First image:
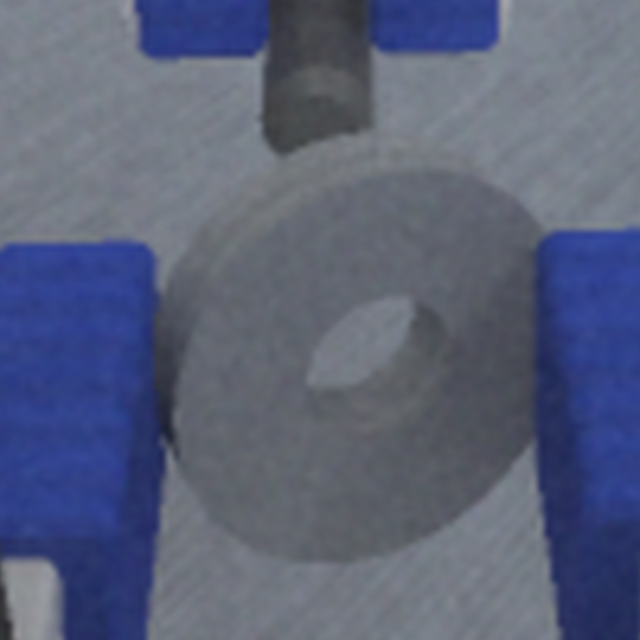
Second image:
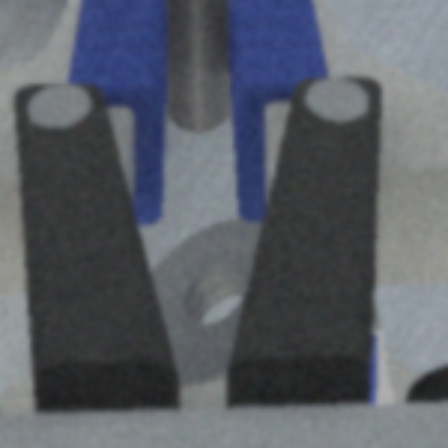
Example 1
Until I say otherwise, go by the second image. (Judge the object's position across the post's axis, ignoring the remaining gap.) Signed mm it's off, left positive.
-1.3 mm
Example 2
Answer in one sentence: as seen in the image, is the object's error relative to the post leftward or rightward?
Its error is rightward.
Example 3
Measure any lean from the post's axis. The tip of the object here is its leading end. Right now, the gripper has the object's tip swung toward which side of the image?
Left
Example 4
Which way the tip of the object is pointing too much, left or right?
It points too much to the left.
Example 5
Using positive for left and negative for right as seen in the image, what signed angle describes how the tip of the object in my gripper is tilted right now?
21°
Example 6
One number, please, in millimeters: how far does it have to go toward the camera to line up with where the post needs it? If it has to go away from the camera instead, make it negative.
-1.0 mm
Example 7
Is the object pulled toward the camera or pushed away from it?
pulled
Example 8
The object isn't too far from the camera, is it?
No, it isn't.
